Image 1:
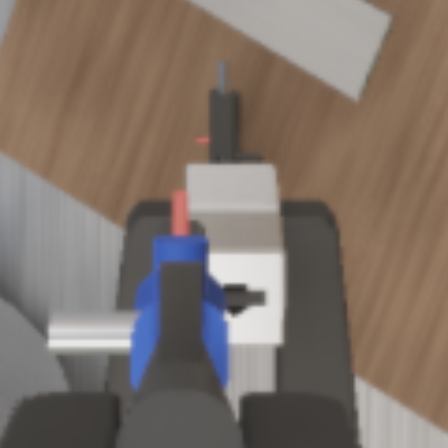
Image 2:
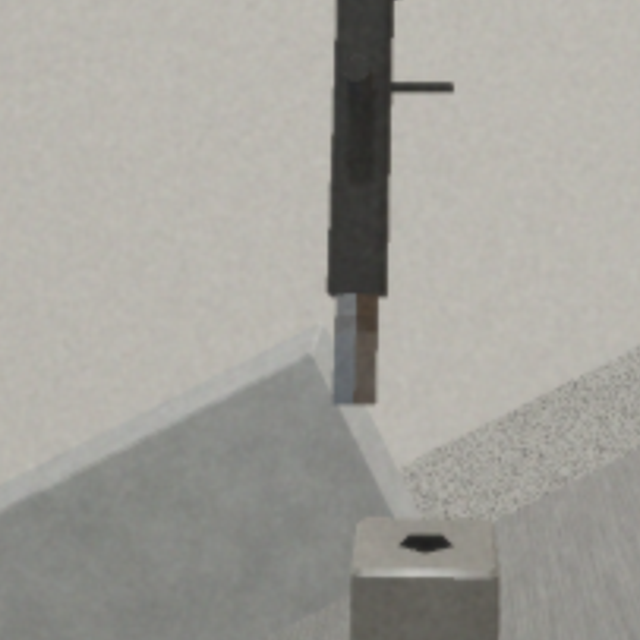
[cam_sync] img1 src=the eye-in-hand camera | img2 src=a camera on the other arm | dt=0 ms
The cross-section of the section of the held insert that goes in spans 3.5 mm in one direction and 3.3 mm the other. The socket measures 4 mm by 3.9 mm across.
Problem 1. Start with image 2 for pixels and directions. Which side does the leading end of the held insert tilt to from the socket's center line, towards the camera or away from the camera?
towards

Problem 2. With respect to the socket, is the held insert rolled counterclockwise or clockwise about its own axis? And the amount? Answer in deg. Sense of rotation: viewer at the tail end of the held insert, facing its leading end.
Hard to tell from this view: somewhere between 9° clockwise and 19° counterclockwise. A closer look or another angle would help.

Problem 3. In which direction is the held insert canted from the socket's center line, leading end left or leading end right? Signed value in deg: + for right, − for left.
0

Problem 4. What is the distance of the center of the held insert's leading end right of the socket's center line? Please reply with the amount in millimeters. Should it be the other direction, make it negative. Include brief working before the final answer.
Leading end at (354, 405), socket at (425, 542)
Gap along the axis ≈ 7.5 mm
Pushed straight in, it lands at (353, 499)
Its miss has a component of 73.0 px left
Scale that way ≈ 13.14 px/mm
Offset = 73.0 / 13.14 = 5.6 mm
Answer: -5.6

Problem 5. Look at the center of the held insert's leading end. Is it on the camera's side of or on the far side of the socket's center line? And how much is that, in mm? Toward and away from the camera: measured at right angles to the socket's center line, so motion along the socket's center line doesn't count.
9.1 mm to the far side
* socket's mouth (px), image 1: (235, 298)
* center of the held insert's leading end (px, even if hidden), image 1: (180, 248)
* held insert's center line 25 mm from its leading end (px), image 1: (180, 296)
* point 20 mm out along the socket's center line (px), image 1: (240, 400)
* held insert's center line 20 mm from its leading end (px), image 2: (361, 154)
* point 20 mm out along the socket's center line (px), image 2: (429, 270)
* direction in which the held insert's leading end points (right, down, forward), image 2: [-0.01, 0.97, -0.26]
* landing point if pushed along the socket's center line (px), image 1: (180, 216)

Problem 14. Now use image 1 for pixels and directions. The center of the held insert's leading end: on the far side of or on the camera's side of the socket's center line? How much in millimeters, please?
9.1 mm to the camera's side
